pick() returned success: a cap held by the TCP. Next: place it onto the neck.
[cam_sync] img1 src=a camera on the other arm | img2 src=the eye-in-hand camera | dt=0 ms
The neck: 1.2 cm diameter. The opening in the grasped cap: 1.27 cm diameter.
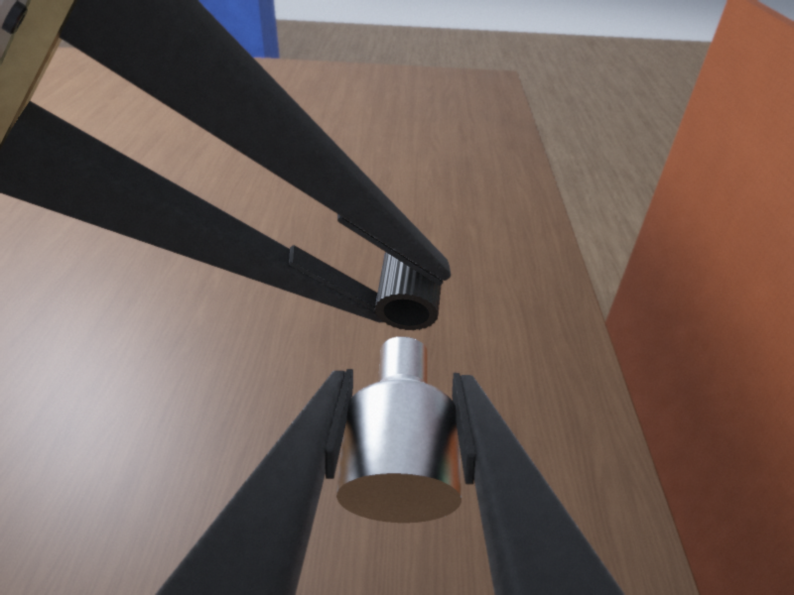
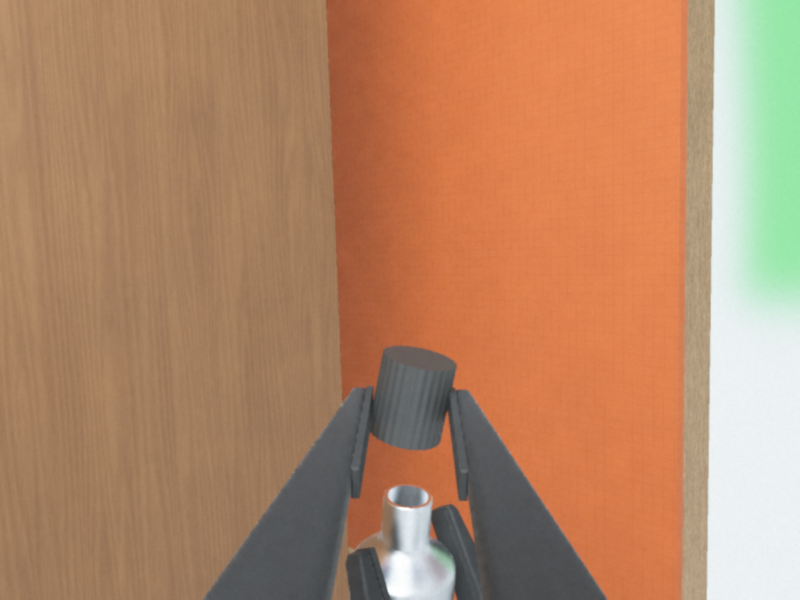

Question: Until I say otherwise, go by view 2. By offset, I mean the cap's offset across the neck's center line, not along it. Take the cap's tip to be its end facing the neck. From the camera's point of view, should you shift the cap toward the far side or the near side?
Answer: The near side

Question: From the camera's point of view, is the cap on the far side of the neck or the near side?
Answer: The far side

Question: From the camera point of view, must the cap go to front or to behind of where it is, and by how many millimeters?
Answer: To front, 2.2 mm

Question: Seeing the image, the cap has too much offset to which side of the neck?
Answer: The left

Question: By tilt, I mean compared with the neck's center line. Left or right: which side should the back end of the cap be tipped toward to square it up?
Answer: Left

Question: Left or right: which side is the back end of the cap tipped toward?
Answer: Right

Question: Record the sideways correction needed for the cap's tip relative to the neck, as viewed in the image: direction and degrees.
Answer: Right, 7.4°
